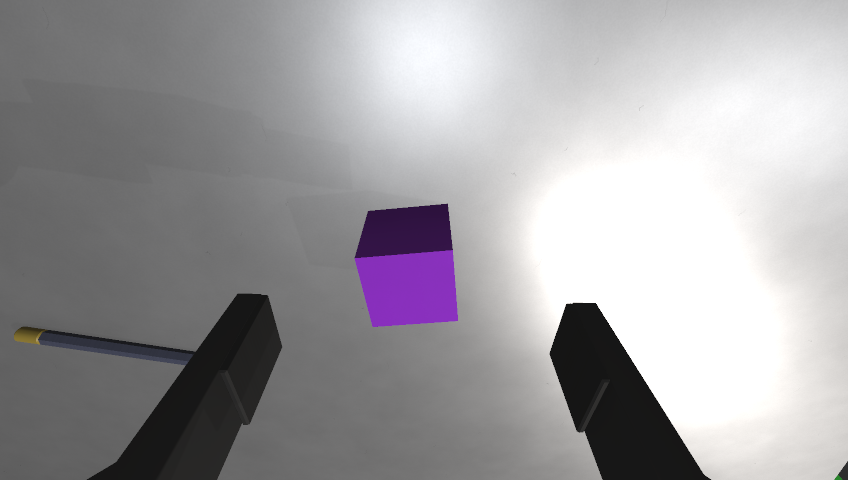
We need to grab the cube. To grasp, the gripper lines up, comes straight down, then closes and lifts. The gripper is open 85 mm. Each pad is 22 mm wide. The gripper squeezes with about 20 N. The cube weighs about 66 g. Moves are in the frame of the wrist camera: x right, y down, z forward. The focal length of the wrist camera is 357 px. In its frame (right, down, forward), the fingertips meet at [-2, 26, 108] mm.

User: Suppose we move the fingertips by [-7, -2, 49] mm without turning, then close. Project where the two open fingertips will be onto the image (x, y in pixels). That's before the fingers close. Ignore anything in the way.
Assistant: [307, 291] and [499, 297]

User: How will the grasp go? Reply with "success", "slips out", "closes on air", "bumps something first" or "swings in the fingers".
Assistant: closes on air
